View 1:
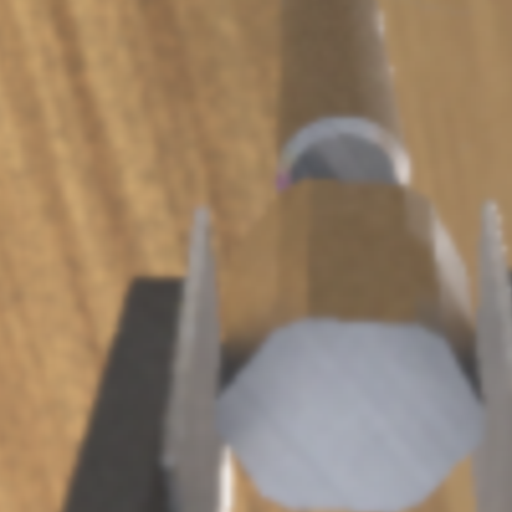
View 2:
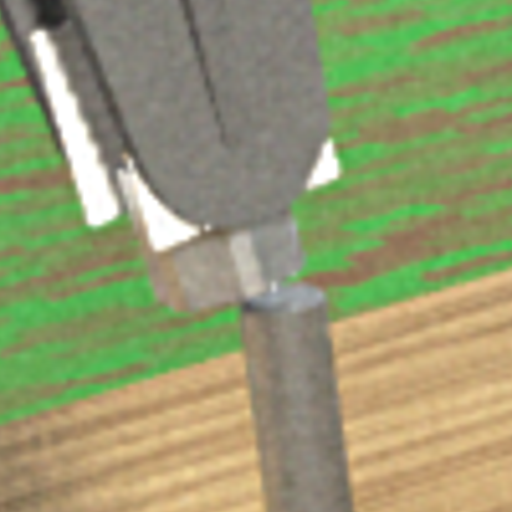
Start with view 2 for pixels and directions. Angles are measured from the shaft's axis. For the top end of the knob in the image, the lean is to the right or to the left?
left

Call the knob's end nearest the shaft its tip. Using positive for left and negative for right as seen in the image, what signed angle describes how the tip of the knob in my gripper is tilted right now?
-9°

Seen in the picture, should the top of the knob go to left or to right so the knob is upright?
right

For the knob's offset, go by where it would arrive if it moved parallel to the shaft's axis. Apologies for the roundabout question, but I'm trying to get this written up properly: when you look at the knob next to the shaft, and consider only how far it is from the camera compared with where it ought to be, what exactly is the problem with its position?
It's too close to the camera

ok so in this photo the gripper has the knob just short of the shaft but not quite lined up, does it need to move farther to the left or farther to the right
farther to the right
